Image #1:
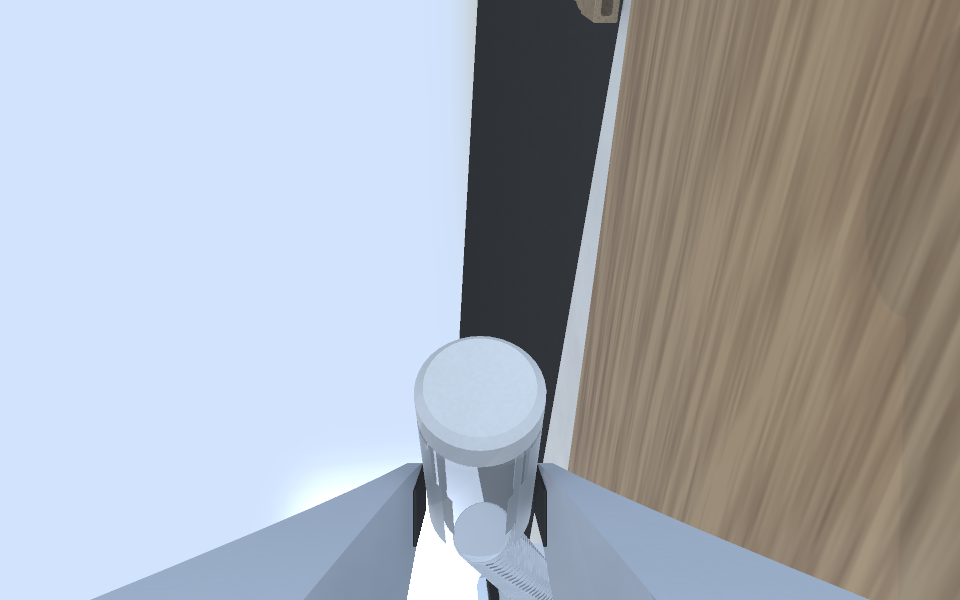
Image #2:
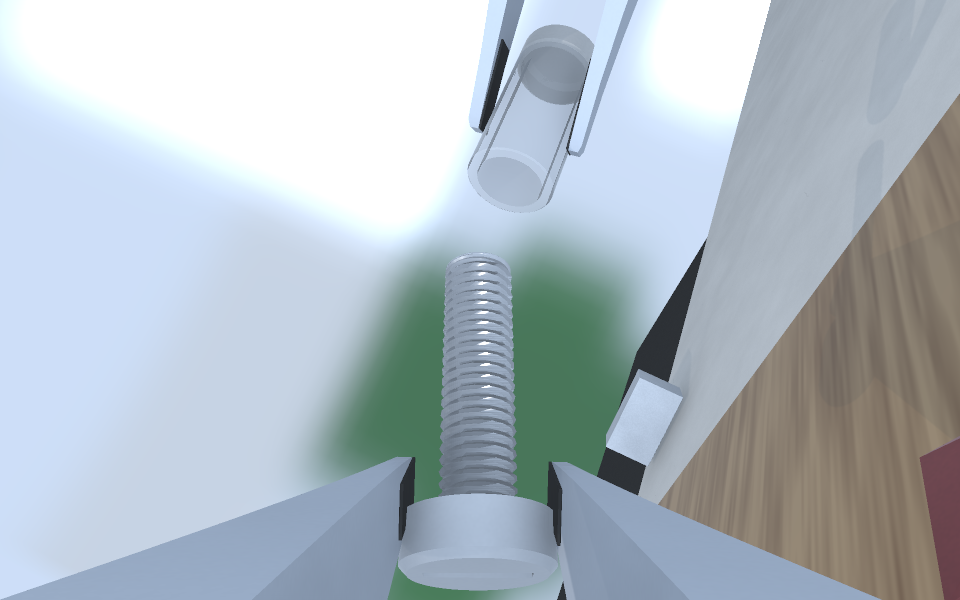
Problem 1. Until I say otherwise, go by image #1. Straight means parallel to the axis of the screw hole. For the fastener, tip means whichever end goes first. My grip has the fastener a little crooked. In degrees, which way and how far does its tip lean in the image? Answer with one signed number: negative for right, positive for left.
18°
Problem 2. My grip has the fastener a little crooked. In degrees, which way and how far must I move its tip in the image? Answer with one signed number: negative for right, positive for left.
-18°
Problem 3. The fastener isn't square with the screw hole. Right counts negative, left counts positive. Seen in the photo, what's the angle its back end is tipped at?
-18°
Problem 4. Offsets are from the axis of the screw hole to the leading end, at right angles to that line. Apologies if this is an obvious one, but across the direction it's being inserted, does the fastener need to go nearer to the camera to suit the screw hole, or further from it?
nearer
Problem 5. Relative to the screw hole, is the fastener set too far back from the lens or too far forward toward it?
Too far back from the lens, 4.1 mm.
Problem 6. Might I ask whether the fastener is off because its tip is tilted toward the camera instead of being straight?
Yes
